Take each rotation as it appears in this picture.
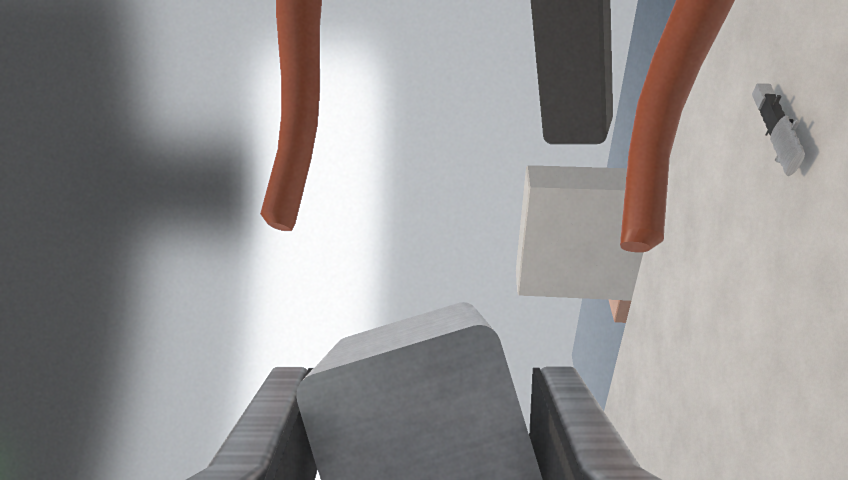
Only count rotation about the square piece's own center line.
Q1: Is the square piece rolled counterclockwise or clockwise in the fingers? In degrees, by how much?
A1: counterclockwise, 17°
